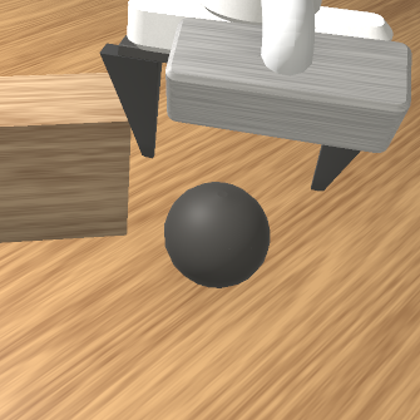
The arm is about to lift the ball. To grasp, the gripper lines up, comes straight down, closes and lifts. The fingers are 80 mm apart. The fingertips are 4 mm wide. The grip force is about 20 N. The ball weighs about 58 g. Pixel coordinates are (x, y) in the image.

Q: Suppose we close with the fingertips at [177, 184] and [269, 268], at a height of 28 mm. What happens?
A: It's held firmly, and lifts cleanly.
